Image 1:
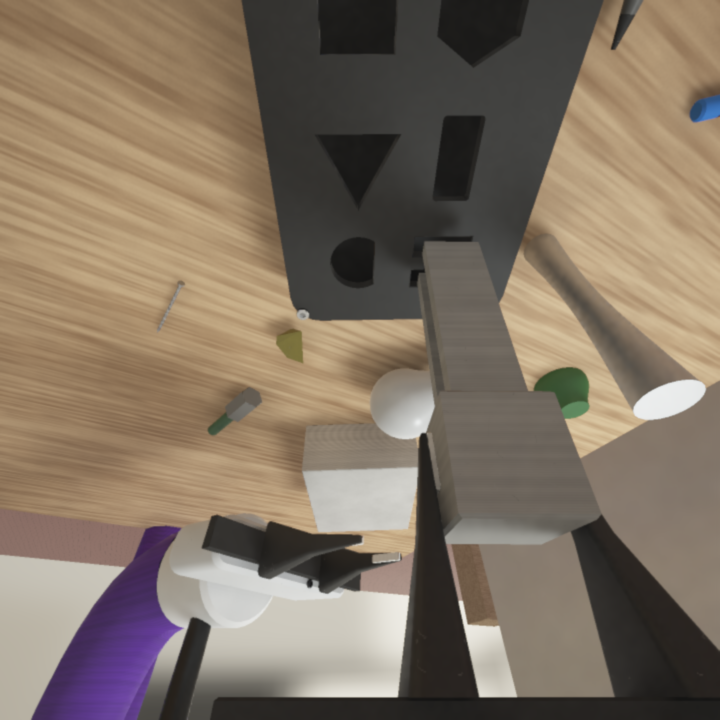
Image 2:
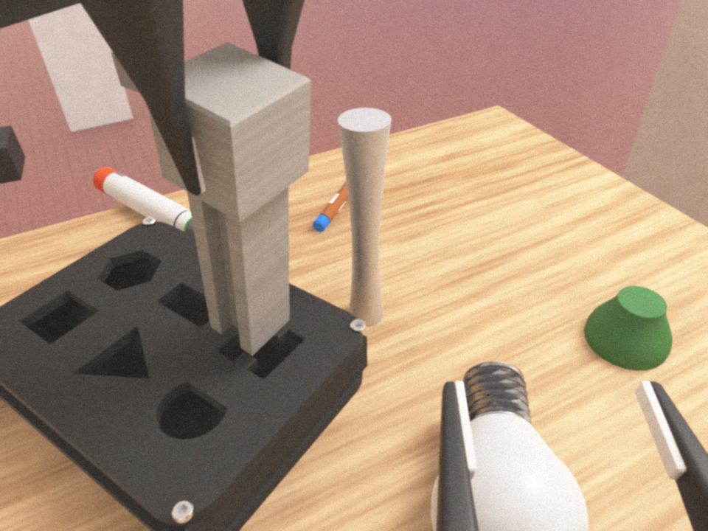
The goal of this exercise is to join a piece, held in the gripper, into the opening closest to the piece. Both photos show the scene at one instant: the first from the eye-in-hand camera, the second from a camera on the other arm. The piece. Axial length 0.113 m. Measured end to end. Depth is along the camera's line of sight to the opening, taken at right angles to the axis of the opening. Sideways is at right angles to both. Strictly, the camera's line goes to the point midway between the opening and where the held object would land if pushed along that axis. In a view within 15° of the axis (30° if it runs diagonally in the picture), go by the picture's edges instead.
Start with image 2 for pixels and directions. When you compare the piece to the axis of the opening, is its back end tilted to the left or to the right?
Right

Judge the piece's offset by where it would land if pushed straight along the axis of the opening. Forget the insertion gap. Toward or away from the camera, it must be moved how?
Toward the camera

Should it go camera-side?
Yes.

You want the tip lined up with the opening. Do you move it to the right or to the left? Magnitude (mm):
2.8 mm right

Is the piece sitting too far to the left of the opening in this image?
Yes

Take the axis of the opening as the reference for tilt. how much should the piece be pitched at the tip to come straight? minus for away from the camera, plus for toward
+8°

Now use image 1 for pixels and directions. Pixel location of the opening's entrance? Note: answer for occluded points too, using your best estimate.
(439,263)

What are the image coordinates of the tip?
(446,264)

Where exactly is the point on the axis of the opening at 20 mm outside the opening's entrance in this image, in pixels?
(447,285)

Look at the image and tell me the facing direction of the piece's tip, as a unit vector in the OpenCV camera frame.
[0.01, -0.80, 0.61]

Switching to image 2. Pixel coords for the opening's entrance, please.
(261,344)

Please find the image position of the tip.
(250,323)

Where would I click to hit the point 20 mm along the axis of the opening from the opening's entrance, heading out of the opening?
(255,311)

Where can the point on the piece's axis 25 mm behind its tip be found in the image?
(247,284)

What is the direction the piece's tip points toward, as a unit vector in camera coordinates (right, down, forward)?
[-0.08, 0.68, 0.73]

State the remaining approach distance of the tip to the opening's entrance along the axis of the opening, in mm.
9.9 mm

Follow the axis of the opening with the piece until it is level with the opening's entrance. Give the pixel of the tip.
(253,339)

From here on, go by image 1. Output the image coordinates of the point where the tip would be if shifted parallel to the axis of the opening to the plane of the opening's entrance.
(441,253)

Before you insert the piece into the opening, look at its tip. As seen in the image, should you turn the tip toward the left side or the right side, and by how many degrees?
The left side, 6 degrees
